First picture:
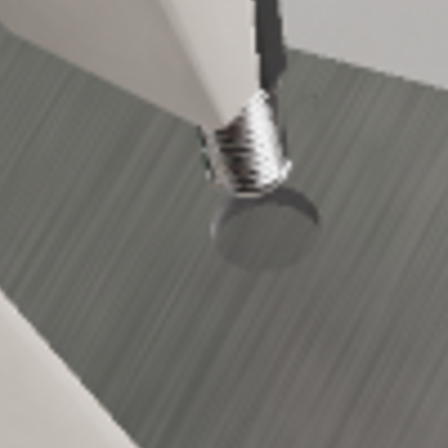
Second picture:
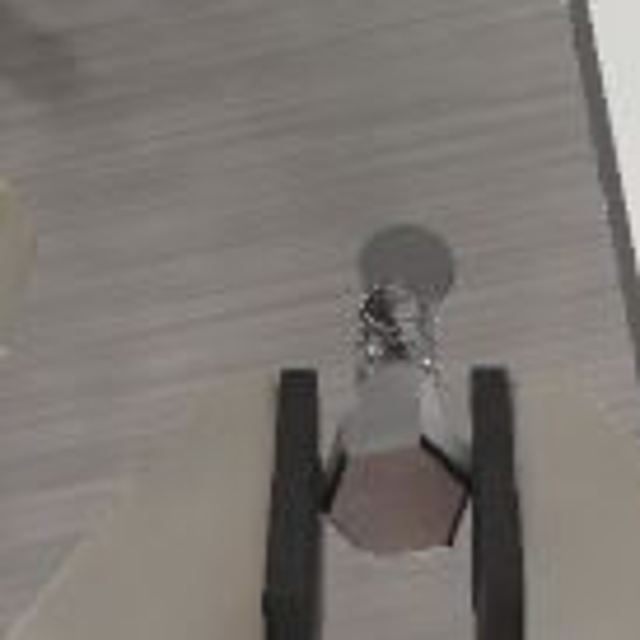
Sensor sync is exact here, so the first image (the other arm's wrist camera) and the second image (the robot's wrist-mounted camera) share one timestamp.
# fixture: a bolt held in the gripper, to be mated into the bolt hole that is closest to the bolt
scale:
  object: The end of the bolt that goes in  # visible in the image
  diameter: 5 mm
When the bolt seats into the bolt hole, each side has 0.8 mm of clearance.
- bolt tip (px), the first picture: [247, 166]
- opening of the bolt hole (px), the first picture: [265, 227]
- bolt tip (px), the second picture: [397, 313]
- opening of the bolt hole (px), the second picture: [406, 269]
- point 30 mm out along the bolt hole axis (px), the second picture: [407, 497]
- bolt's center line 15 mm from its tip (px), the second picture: [397, 426]
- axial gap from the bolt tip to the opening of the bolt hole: 7.0 mm
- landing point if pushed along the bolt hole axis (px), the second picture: [397, 267]
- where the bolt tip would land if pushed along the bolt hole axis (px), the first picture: [257, 232]

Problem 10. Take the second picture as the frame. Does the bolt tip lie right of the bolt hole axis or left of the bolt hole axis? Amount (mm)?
0.6 mm left

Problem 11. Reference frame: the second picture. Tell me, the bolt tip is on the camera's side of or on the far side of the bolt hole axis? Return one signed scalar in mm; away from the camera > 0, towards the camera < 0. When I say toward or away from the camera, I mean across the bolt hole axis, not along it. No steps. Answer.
-0.2

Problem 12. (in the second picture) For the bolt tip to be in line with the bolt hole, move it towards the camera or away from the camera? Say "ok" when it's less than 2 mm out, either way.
ok
